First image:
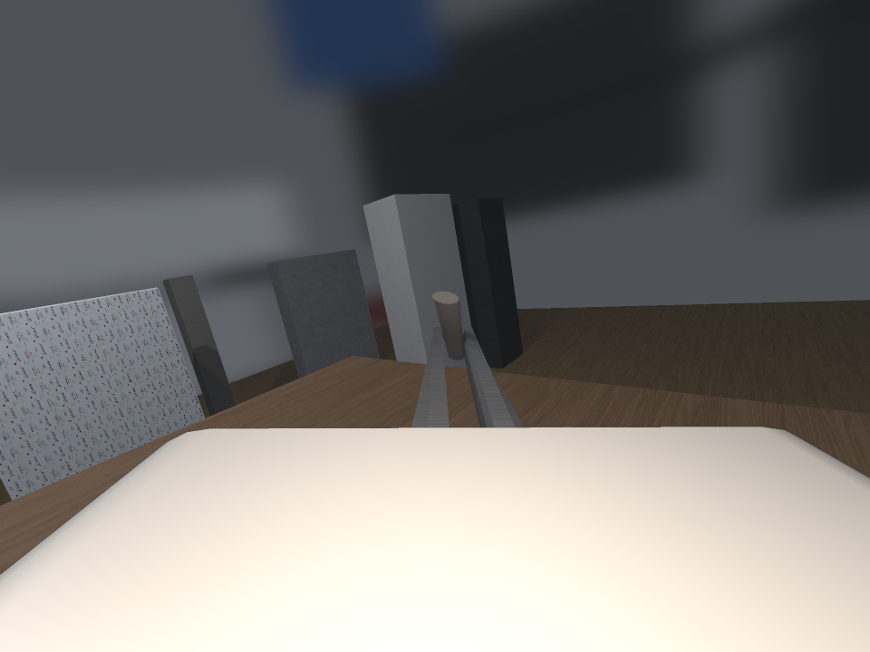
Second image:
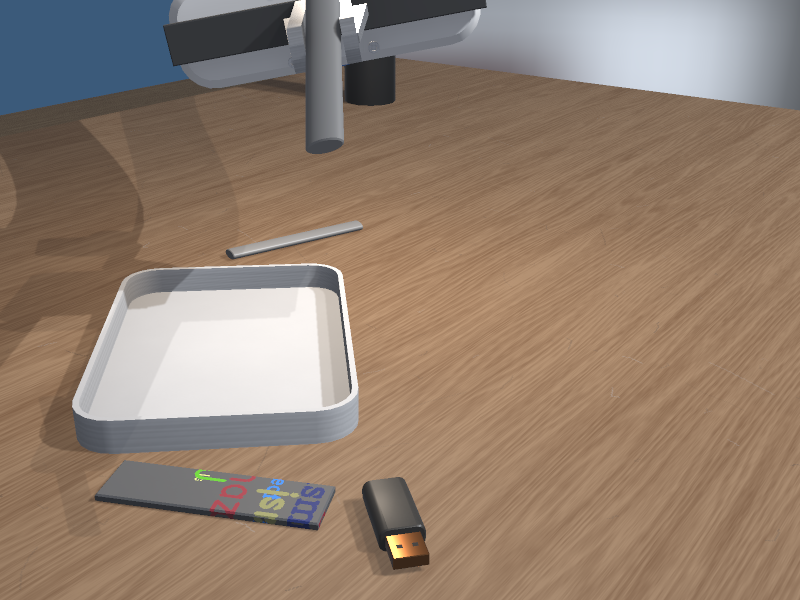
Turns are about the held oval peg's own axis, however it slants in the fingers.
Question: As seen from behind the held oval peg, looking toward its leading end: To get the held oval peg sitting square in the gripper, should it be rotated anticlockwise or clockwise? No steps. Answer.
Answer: anticlockwise

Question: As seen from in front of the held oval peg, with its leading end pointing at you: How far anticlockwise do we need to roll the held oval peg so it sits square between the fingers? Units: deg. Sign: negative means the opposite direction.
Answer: -12
